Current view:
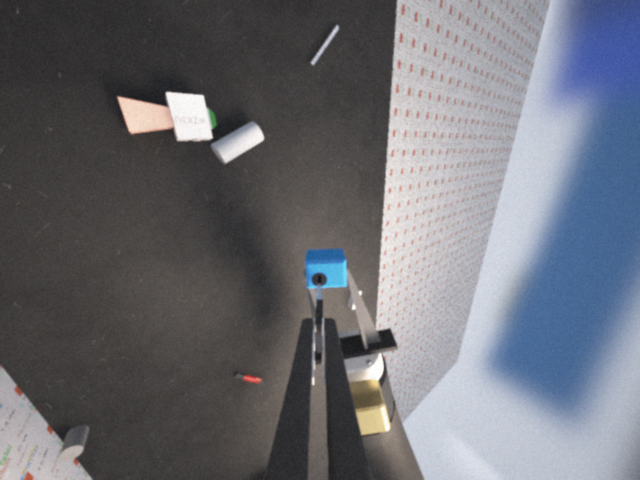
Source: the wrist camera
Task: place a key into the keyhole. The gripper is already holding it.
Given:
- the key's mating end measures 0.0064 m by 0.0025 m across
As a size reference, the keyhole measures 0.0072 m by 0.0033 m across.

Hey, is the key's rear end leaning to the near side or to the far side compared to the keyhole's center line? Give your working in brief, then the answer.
Tip at (318, 284)
30 mm back along its center line: (318, 307)
If it were straight, that would be at (318, 305)
The difference has a component of 1.5 px to the far side
At about 1.39 px/mm, that's 1.5 / 1.39 = 1.1 mm
Its rear end leans asin(1.1 / 30) = 2° that way, so its tip points to the near side
So: Far side

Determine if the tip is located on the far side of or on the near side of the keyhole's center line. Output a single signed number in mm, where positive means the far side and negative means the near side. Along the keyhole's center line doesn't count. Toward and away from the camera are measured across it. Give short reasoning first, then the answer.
Tip at (318, 284), keyhole at (319, 279)
Gap along the axis ≈ 1.1 mm
Pushed straight in, it lands at (318, 283)
Its miss has a component of 4.1 px to the far side
Scale that way ≈ 1.18 px/mm
Offset = 4.1 / 1.18 = 3.5 mm
So: +3.5
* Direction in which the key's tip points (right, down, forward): [0.00, -0.29, 0.96]
